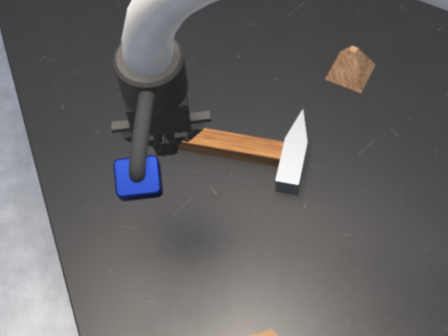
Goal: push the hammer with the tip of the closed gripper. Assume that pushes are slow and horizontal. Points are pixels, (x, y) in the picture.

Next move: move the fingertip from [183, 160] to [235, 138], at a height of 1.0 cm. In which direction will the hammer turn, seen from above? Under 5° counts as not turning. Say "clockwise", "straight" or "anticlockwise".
clockwise

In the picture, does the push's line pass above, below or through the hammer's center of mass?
Above it

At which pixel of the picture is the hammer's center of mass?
[287, 156]

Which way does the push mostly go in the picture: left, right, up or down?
right
